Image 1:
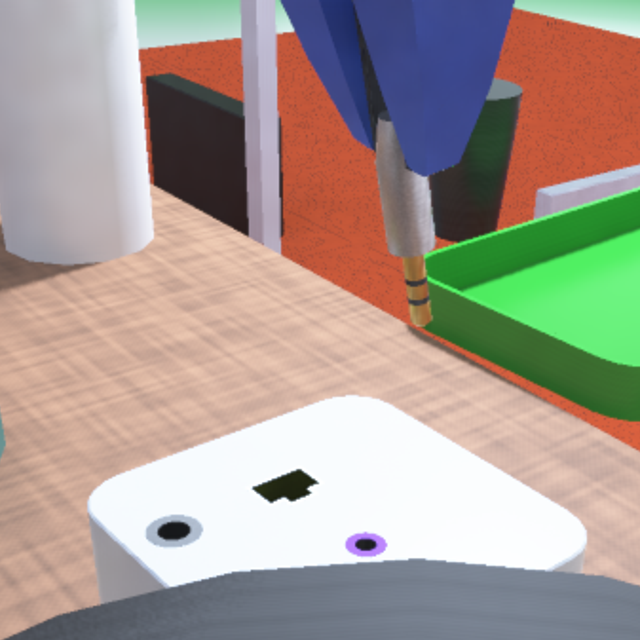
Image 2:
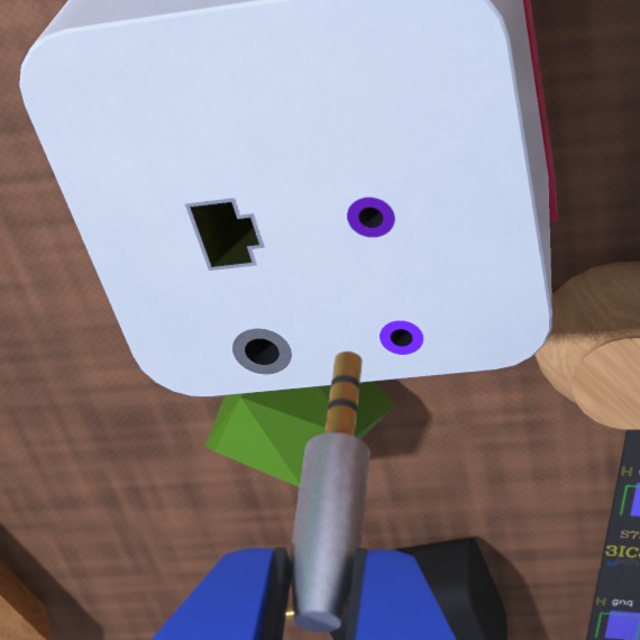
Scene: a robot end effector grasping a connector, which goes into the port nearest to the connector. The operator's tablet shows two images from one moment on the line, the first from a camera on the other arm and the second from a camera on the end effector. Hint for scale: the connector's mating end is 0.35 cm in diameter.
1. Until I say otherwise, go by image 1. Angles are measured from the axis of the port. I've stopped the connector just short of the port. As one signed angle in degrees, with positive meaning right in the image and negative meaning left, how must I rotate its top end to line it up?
9°
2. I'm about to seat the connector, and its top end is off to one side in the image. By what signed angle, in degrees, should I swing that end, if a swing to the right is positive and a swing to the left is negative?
9°
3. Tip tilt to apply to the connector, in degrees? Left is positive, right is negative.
+9°
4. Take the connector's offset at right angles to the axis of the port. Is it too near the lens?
No
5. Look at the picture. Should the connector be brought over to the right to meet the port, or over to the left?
left
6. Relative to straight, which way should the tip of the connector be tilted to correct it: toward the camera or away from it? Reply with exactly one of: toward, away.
toward
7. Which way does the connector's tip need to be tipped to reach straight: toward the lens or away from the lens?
Toward the lens, by 7°.
